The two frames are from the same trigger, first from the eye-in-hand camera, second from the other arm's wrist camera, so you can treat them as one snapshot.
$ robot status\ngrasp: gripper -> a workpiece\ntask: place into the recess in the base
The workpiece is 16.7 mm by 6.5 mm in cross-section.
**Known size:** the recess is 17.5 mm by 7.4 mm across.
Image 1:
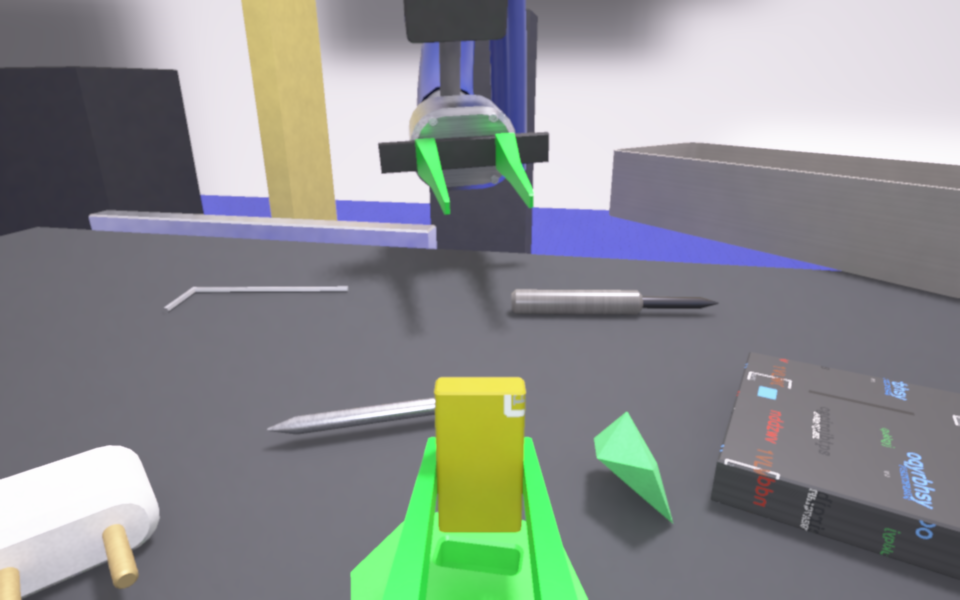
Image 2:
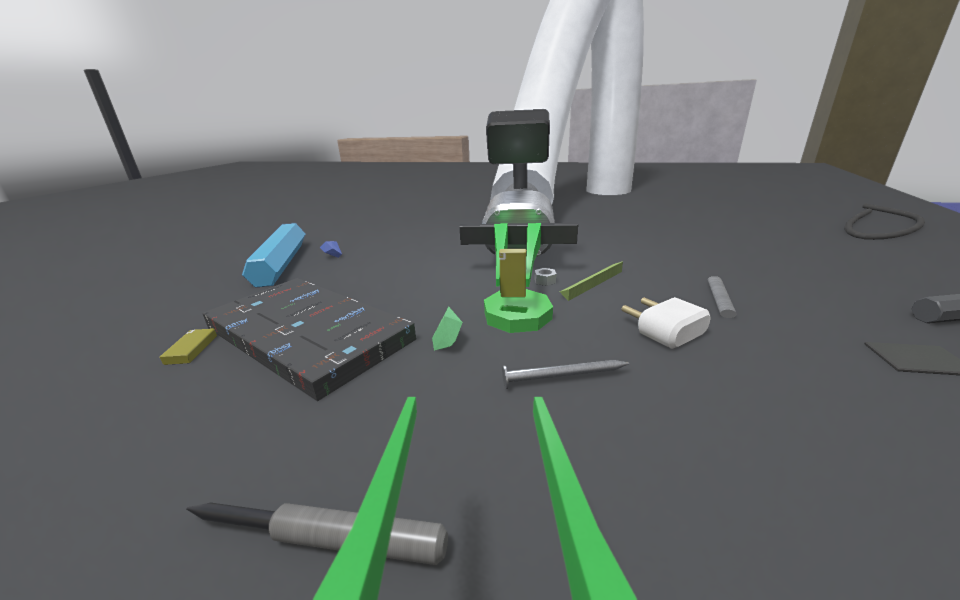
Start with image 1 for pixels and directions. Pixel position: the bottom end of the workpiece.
(479, 522)
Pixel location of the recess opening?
(478, 554)
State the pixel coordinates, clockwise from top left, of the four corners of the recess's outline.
(441, 536), (521, 546), (517, 574), (433, 563)
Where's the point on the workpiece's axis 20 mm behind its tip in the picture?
(479, 438)
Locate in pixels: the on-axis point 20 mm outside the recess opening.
(477, 477)
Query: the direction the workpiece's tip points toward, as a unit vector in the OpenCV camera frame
[0.00, 0.94, 0.33]
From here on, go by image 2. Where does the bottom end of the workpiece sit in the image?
(513, 295)
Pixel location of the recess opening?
(513, 308)
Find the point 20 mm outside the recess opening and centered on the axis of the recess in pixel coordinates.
(513, 281)
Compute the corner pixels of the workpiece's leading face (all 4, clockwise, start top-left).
(501, 293), (525, 293), (525, 297), (500, 297)
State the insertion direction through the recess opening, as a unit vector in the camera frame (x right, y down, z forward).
[0.04, 0.90, 0.44]
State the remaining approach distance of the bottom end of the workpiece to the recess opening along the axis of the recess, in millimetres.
9.5 mm
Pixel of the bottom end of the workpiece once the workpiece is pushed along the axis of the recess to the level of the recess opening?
(513, 308)
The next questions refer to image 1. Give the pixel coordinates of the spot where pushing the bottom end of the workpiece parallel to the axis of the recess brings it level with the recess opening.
(480, 558)
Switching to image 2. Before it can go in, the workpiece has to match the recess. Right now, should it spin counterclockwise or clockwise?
clockwise
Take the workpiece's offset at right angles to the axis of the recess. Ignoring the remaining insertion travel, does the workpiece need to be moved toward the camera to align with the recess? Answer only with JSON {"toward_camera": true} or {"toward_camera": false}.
{"toward_camera": true}
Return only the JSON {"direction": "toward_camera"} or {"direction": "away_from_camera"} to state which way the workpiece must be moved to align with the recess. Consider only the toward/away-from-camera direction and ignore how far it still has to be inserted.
{"direction": "toward_camera"}
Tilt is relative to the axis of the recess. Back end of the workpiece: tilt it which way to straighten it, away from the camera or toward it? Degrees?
Away from the camera, 2°
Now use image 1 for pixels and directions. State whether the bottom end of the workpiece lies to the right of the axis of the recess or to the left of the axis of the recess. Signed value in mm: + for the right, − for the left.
0.4
